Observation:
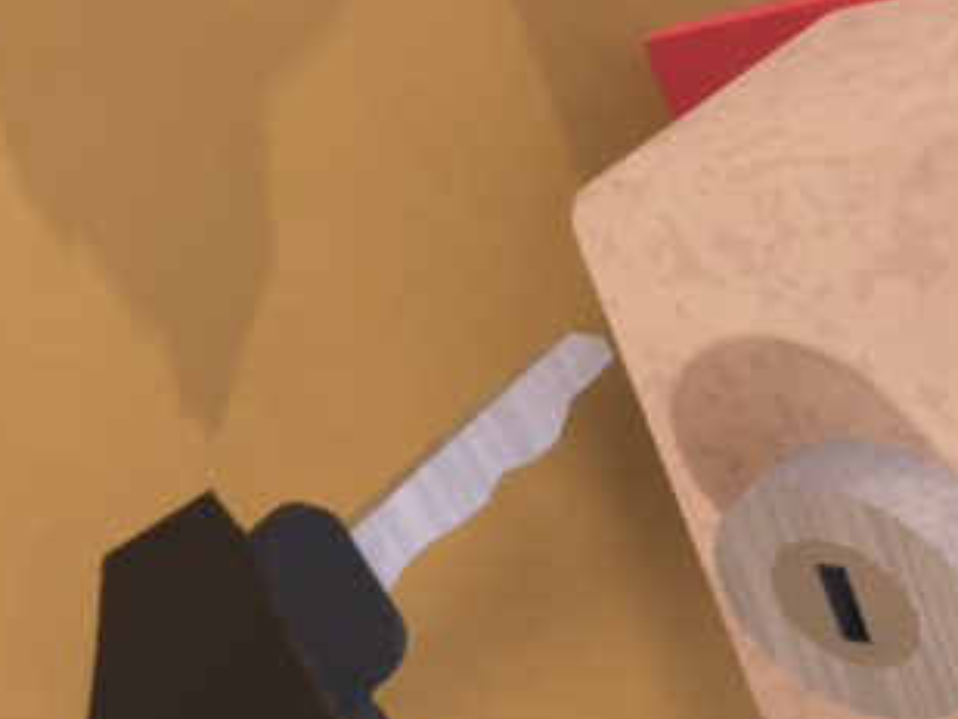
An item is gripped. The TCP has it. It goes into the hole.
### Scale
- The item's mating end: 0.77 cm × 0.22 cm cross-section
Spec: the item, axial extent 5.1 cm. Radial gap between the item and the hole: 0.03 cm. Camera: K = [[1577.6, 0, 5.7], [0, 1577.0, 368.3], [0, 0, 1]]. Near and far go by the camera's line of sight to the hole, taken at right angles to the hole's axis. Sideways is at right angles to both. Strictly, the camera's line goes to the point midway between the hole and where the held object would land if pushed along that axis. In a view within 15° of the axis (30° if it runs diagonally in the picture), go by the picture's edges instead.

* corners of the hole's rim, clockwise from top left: (815, 563), (844, 566), (872, 644), (843, 639)
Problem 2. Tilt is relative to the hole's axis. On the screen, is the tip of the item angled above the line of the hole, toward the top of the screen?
Yes
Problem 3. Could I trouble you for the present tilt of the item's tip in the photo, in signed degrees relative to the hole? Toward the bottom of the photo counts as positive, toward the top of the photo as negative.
-3°
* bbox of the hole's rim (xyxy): [815, 563, 872, 644]
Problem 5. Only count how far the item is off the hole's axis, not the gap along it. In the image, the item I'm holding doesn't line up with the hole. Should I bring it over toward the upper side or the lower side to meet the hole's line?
lower
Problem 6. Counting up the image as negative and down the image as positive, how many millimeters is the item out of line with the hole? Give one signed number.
-31.0 mm
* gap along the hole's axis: 0.5 mm
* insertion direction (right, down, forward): [0.77, -0.48, 0.42]
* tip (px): (600, 346)
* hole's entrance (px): (843, 603)
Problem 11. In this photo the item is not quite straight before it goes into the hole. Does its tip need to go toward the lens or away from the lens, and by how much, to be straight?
Away from the lens, 11°
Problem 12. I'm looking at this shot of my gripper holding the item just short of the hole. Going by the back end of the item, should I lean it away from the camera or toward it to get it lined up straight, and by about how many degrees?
Toward the camera, 11°
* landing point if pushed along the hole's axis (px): (603, 344)
